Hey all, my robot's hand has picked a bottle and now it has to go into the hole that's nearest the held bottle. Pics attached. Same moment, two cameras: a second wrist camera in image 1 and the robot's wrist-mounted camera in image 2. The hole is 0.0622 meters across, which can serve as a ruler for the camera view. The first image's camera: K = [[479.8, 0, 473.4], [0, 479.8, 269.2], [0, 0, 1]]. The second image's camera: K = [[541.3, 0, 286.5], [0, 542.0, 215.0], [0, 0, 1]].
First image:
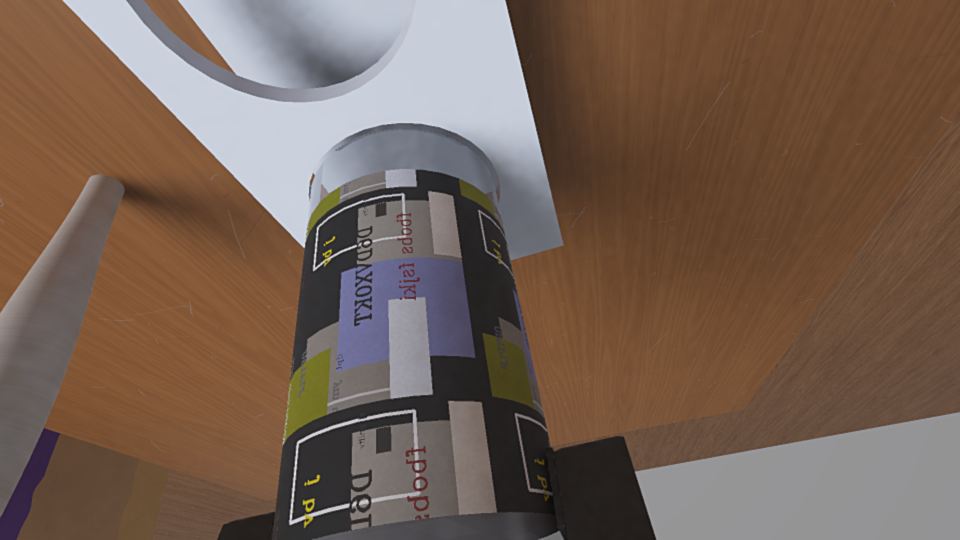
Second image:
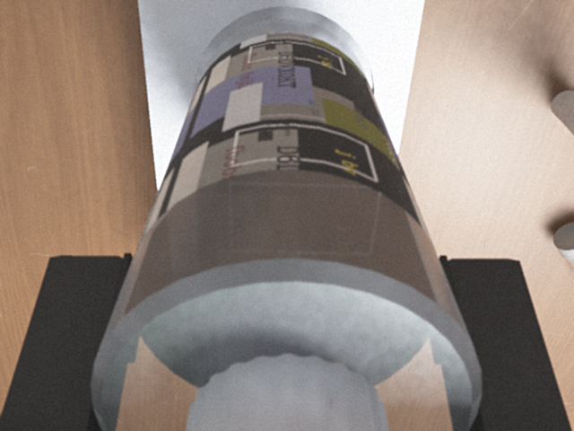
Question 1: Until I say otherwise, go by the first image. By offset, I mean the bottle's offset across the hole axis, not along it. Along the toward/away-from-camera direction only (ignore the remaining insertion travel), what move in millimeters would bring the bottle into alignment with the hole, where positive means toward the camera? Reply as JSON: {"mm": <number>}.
{"mm": -1.4}

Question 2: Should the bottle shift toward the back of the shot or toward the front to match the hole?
Toward the back

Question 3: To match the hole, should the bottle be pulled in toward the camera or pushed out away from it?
Pushed out
